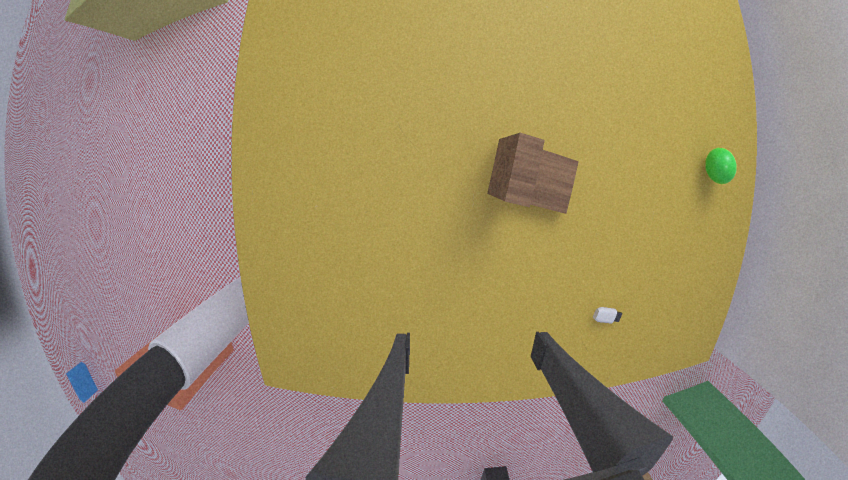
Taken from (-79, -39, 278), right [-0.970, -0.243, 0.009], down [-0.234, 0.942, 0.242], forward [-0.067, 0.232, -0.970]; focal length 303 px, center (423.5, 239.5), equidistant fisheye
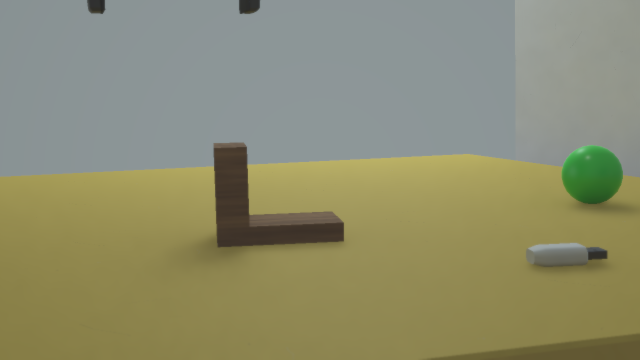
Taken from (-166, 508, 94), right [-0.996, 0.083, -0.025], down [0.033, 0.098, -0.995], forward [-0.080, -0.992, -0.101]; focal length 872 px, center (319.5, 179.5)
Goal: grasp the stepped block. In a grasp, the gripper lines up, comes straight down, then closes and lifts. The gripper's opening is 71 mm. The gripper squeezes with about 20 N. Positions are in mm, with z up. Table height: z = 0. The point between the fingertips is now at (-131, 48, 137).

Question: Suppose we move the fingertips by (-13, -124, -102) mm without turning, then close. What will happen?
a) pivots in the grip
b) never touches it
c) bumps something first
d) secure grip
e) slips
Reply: d
